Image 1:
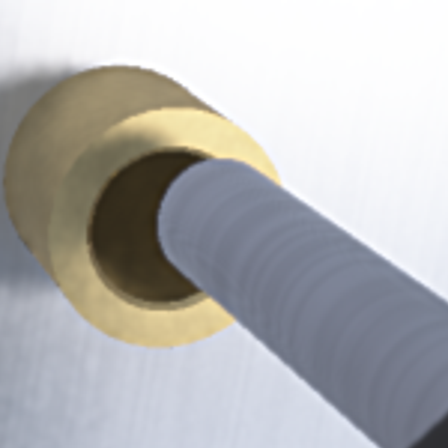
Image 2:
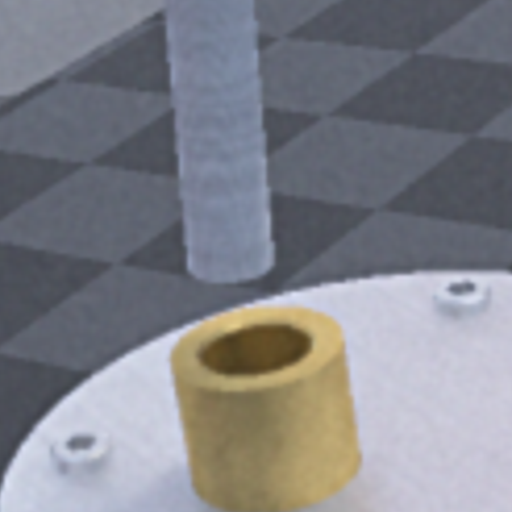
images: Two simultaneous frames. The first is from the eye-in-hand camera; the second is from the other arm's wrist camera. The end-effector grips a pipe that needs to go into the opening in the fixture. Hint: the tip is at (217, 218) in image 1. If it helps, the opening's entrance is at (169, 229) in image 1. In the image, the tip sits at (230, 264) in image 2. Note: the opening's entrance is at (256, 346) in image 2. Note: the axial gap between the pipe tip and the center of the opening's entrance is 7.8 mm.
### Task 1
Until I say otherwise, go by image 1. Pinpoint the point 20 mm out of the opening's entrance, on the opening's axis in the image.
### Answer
(272, 329)

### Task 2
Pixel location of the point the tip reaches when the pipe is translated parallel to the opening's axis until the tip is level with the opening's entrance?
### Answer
(180, 185)

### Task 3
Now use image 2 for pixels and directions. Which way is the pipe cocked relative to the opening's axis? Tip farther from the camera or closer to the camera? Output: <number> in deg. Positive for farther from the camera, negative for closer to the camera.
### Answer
-1

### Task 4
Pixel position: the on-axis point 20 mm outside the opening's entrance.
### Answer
(226, 161)

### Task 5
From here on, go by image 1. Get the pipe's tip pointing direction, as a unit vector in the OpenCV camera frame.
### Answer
[-0.25, -0.19, 0.95]

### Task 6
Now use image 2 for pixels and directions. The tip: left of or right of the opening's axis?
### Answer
left

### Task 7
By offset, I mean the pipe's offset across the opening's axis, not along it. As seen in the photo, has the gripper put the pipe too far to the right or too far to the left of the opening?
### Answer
It has put it too far to the left.

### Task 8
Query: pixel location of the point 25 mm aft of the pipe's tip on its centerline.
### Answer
(210, 23)

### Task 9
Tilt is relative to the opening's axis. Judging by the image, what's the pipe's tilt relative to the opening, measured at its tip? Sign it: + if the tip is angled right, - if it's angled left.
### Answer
-4°

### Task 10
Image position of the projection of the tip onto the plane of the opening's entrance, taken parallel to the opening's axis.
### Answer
(242, 335)

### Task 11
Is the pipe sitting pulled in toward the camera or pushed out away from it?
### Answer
Pushed out away from the camera, 2.9 mm.

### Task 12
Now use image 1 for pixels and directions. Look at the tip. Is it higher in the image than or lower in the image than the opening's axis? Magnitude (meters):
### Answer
higher, 0.0031 m

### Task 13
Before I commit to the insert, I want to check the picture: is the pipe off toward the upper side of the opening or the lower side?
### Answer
It's off toward the upper side in the picture.
